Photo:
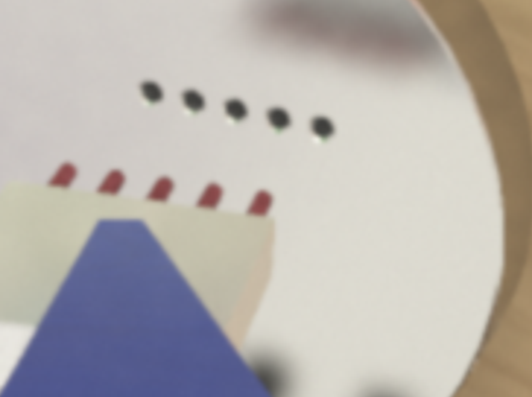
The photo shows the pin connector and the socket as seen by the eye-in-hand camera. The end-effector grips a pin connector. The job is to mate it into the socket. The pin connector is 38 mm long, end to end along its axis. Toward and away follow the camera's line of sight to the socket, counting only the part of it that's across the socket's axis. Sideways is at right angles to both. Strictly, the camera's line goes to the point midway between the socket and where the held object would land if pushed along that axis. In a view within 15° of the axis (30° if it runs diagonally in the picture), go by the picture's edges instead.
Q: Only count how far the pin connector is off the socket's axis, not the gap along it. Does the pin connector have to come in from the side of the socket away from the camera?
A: No
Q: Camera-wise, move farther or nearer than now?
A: Farther
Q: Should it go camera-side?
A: No.
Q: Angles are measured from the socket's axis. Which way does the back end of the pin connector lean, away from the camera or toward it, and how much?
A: Toward the camera, 7 degrees.
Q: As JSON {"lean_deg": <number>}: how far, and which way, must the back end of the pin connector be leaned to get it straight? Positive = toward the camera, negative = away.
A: {"lean_deg": -7}
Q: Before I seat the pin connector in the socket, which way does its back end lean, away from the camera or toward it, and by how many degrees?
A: Toward the camera, by 7 degrees.
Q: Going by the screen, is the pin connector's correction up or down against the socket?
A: The correction is up on the screen.
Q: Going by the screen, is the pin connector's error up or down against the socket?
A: The error is down on the screen.
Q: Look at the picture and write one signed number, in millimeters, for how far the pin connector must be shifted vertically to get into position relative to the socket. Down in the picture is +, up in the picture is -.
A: -0.8 mm
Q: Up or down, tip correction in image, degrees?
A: Down 8°
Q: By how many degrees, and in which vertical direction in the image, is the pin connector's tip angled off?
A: 8° up
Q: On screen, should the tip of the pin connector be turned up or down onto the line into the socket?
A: down
